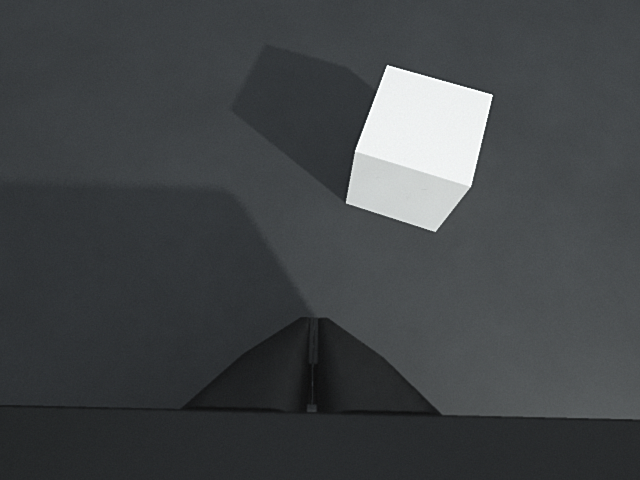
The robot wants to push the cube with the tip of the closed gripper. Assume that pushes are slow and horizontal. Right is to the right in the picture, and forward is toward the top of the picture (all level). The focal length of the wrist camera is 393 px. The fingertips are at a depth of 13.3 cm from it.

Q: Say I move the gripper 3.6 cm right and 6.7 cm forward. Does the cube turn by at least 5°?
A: No.
